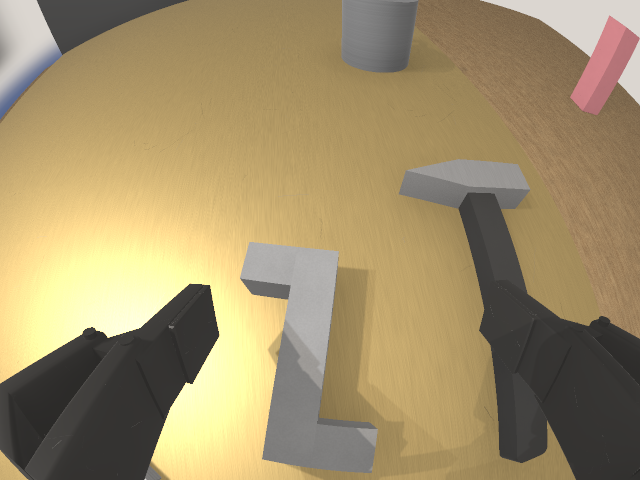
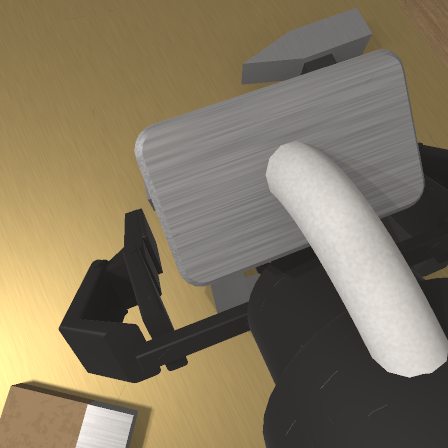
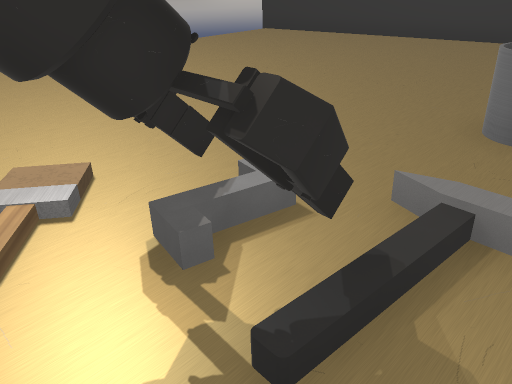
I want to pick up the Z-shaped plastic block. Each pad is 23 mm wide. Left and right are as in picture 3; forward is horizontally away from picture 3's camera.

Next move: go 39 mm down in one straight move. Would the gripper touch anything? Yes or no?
Yes
